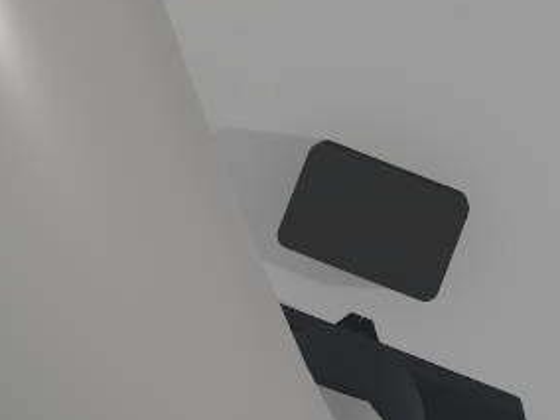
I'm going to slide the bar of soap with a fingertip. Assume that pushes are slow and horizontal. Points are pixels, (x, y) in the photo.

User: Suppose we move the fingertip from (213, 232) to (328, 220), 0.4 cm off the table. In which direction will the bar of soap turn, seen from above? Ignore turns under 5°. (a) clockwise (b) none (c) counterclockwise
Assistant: b
